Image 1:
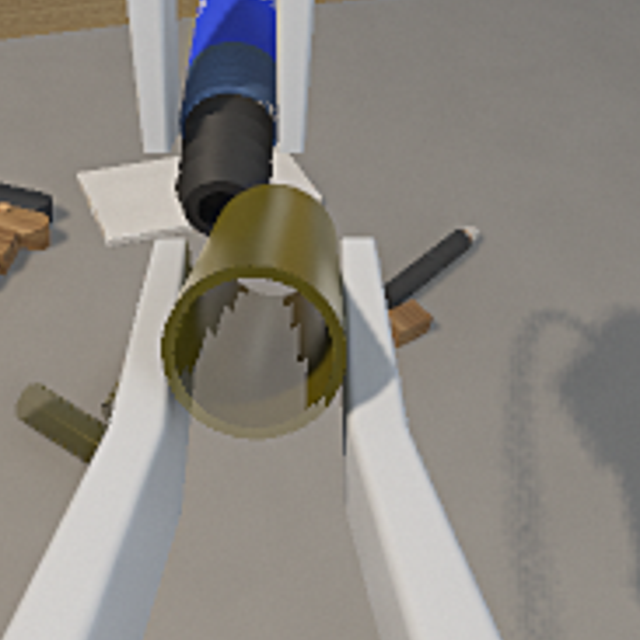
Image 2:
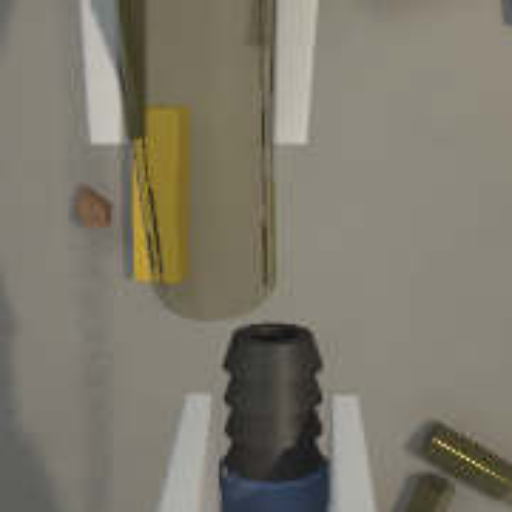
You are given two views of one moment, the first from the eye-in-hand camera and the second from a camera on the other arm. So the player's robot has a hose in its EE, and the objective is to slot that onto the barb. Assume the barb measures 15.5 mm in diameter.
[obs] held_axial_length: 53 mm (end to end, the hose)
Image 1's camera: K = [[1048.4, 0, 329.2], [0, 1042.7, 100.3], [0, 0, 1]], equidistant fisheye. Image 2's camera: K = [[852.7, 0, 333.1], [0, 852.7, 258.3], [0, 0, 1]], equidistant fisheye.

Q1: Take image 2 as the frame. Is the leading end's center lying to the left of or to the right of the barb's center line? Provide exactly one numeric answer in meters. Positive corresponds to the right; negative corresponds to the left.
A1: -0.0086
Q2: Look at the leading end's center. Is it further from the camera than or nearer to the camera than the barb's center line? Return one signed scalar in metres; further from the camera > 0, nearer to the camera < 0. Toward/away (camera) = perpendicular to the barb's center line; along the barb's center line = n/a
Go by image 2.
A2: -0.0003
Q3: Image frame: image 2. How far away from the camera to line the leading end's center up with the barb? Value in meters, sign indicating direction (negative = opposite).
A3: +0.0003
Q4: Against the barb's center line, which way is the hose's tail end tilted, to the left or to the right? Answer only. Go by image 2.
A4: left
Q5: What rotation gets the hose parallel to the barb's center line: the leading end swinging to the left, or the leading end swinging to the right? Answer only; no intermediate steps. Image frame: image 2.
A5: left
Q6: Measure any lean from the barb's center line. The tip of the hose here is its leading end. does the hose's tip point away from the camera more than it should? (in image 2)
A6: yes
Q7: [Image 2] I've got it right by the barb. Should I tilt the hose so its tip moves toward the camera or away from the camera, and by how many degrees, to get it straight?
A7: Tip toward the camera, 31°
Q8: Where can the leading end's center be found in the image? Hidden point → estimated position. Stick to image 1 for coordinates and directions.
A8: (275, 244)
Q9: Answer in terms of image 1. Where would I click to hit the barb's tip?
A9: (221, 210)
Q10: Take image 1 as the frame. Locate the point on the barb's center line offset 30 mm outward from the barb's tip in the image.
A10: (209, 356)
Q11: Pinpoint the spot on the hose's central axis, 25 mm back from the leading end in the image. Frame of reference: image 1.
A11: (266, 285)
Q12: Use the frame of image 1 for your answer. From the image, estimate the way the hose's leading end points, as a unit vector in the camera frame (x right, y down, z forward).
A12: [-0.01, -0.07, 1.00]
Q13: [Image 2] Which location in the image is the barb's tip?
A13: (272, 333)
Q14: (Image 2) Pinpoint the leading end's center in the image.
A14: (214, 277)
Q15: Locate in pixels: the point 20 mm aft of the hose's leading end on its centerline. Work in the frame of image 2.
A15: (205, 167)
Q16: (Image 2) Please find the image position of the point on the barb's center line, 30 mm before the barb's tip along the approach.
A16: (272, 133)
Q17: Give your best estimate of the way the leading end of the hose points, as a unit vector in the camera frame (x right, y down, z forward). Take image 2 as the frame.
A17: [-0.03, 0.74, 0.67]
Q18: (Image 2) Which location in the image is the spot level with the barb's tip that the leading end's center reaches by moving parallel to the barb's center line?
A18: (215, 335)
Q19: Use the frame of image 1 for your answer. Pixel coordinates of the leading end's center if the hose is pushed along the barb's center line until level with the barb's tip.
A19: (276, 205)
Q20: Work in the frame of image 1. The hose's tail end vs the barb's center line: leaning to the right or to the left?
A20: left
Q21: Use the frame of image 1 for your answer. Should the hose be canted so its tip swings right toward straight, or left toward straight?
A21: Left
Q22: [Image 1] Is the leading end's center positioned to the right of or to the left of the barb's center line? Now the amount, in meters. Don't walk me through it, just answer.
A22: 0.0084 m right
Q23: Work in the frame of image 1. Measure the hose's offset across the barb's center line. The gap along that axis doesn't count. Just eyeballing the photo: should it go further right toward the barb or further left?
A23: It should go further left.
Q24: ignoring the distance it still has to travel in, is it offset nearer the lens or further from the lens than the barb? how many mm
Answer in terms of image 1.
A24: nearer the lens, 1.8 mm
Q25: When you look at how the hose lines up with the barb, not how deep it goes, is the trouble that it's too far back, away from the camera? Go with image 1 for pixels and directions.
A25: No
